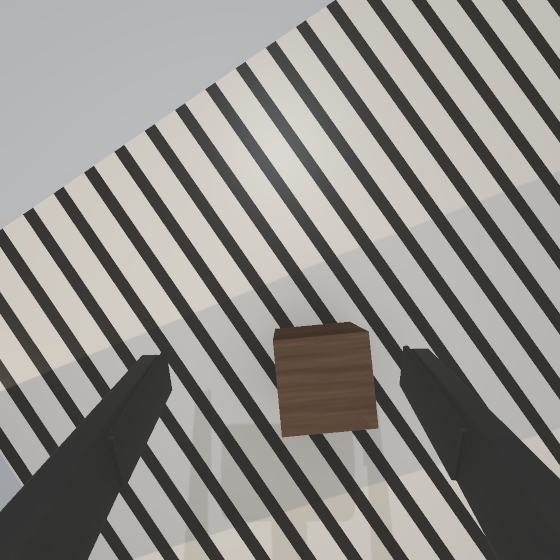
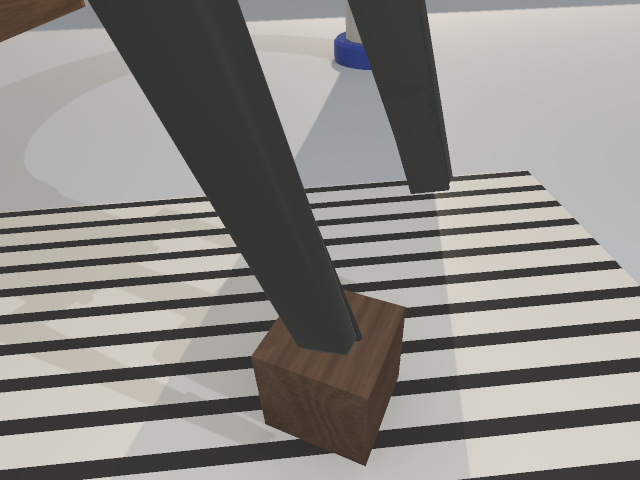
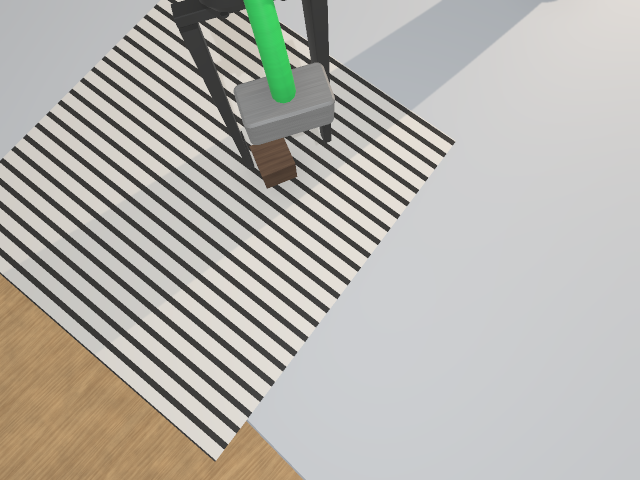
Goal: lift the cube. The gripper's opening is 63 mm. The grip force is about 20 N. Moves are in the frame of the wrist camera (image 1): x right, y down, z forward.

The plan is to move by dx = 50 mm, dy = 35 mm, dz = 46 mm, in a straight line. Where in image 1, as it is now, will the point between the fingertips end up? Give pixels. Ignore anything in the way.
(404, 423)

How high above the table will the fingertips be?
8 mm

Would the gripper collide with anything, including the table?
Yes.
